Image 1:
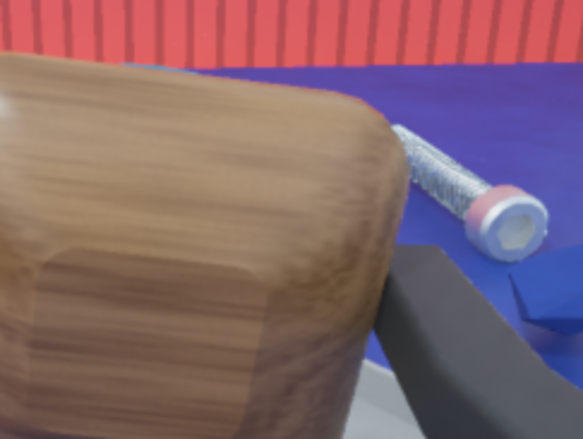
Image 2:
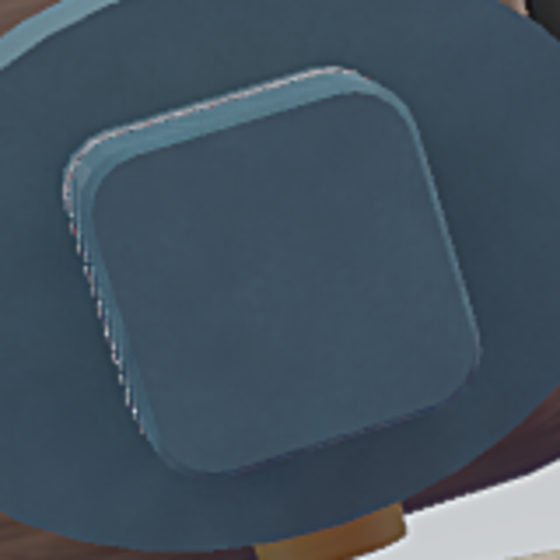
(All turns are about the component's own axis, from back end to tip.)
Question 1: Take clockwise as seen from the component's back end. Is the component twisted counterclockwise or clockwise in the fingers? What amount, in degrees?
clockwise, 6°

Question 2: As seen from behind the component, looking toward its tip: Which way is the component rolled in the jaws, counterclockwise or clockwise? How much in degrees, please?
clockwise, 6°

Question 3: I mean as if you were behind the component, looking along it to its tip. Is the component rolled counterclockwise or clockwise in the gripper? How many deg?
clockwise, 6°
